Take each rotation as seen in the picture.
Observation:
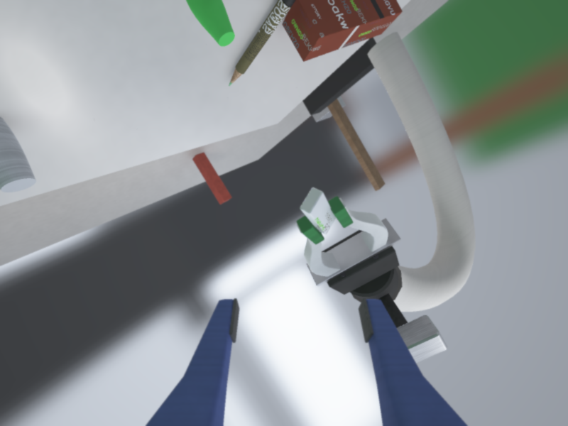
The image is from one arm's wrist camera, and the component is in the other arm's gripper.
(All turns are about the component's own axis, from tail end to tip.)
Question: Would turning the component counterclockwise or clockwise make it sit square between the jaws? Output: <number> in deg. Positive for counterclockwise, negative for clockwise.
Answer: -31

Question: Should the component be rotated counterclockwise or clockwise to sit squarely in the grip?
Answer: clockwise
